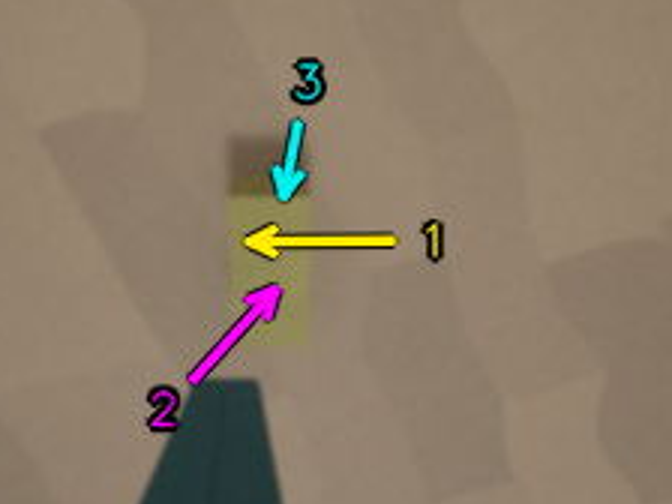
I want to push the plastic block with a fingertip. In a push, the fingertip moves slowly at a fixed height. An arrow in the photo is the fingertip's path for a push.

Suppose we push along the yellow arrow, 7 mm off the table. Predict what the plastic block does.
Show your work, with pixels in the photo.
The push goes from (391, 240) to (249, 241).
In the photo, it goes mostly left.
The center of mass is at (270, 262).
The push's line passes above the center of mass.
Pushing left, above the center of mass, turns it counterclockwise.
Answer: It slides, and turns counterclockwise by about 40° (seen from above).
